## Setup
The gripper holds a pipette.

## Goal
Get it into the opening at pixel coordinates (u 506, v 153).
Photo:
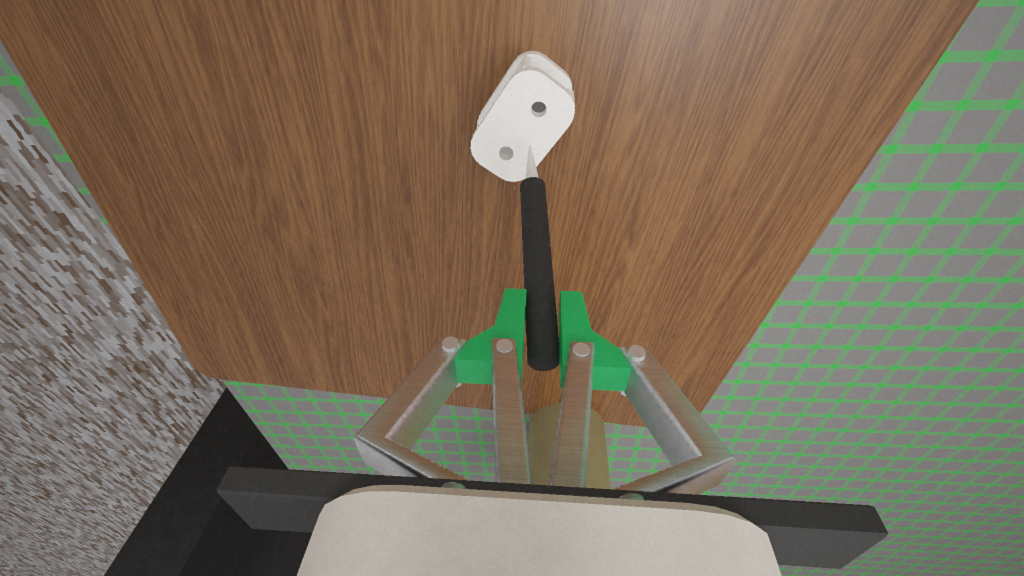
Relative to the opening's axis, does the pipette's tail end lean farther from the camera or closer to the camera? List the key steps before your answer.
If it were straight, the pipette would be seen about 24° from end-on
It's seen about 38° from end-on
Its tail end leans 38 - 24 = 14° farther from the camera, so its tip points closer to the camera
=> farther
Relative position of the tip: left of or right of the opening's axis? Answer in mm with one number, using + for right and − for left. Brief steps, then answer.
Tip at (530, 146), opening at (506, 153)
Gap along the axis ≈ 6.6 mm
Pushed straight in, it lands at (530, 140)
Its miss has a component of 22.4 px right
Scale that way ≈ 2.21 px/mm
Offset = 22.4 / 2.21 = 10.1 mm
=> +10.1
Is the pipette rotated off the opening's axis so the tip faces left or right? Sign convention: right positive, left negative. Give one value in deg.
-6
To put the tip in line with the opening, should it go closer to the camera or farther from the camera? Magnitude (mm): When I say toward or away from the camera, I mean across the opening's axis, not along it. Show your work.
Tip at (530, 146), opening at (506, 153)
Gap along the axis ≈ 6.6 mm
Pushed straight in, it lands at (530, 140)
Its miss has a component of 16.5 px closer to the camera
Scale that way ≈ 2.11 px/mm
Offset = 16.5 / 2.11 = 7.8 mm
=> farther, 7.8 mm
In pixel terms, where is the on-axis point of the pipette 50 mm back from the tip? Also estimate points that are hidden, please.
(535, 232)
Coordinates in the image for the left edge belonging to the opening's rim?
(498, 152)
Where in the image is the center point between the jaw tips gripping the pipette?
(542, 301)
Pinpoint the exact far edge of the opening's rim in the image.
(505, 160)
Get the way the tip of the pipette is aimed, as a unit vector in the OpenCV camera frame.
[-0.02, -0.82, 0.57]
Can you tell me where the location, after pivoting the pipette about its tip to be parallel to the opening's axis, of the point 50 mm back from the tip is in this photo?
(525, 206)
